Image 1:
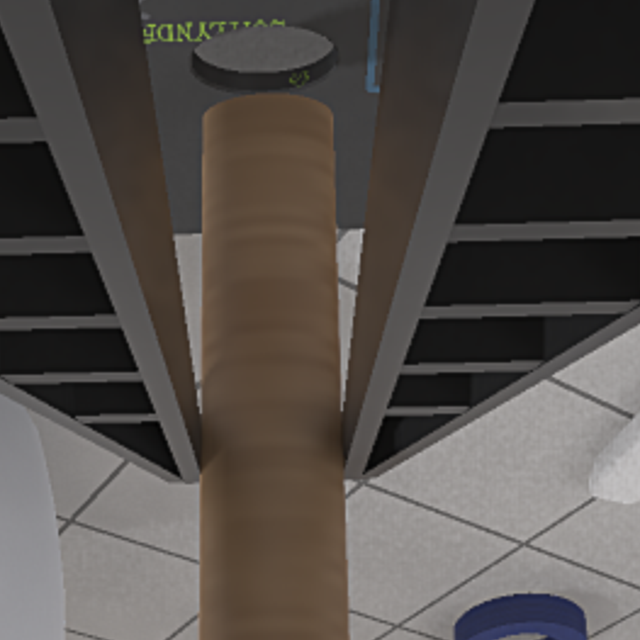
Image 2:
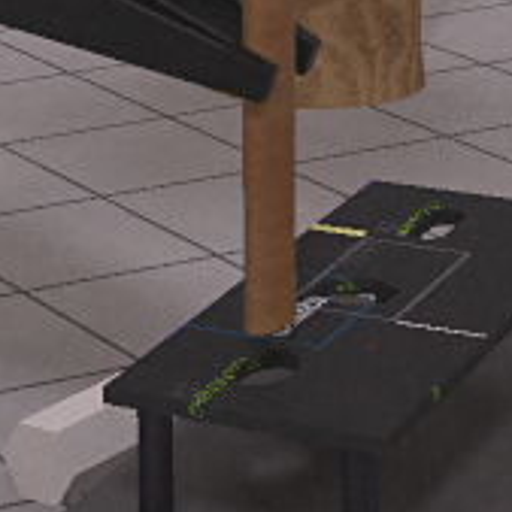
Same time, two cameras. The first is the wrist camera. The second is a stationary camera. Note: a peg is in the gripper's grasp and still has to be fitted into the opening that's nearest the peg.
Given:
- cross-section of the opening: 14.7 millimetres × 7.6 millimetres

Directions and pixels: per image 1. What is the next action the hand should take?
It's lined up and straight, so push it straight in.
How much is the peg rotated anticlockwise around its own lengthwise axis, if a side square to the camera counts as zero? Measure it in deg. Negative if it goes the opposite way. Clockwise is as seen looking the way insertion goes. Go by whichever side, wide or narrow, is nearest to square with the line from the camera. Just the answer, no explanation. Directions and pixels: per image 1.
0
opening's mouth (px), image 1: (264, 61)
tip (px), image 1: (267, 118)
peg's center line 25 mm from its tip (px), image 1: (270, 324)
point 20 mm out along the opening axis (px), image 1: (266, 218)
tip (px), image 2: (270, 320)
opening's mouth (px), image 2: (266, 367)
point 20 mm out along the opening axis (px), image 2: (265, 232)
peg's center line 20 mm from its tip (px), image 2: (269, 185)
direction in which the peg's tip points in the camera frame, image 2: [0.05, 0.98, 0.18]
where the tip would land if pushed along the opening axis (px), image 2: (270, 366)
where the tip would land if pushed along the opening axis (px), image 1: (266, 65)
